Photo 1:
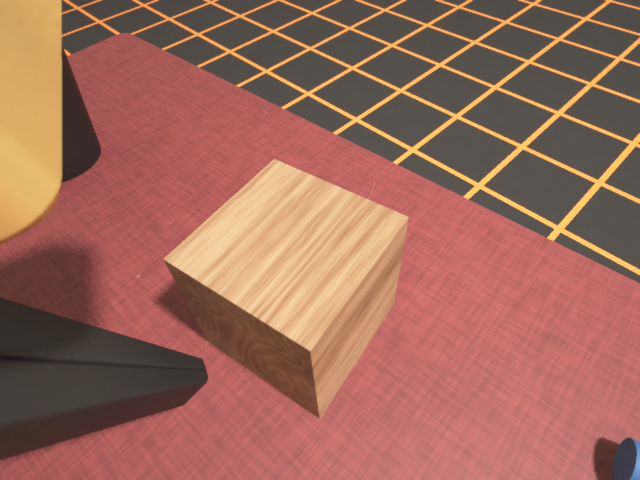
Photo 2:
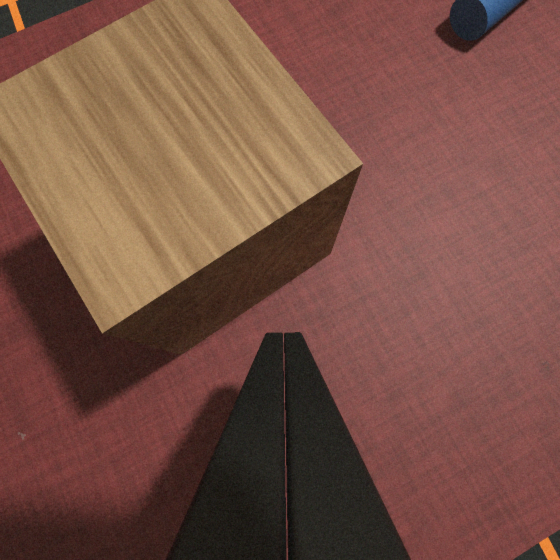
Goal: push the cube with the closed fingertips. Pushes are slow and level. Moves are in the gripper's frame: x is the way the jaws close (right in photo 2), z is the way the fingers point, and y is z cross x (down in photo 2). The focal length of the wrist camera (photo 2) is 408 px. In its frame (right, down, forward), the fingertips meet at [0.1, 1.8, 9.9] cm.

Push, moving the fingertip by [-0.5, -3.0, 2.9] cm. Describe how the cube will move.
It slides, and turns counterclockwise by about 25° (seen from above).

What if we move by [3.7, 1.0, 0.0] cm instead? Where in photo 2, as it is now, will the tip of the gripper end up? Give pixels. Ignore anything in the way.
[428, 382]

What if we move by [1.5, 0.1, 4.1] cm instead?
[327, 274]

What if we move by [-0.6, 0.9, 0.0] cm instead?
[260, 379]
